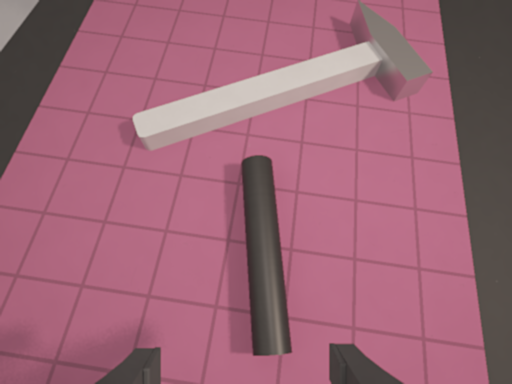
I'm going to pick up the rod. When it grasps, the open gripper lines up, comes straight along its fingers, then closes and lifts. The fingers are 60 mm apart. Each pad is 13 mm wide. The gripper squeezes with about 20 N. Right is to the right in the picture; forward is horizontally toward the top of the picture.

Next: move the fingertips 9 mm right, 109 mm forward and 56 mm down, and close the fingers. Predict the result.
The fingers miss it, and close on air.

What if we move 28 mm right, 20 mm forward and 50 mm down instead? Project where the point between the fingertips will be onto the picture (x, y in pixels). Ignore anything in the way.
(298, 312)
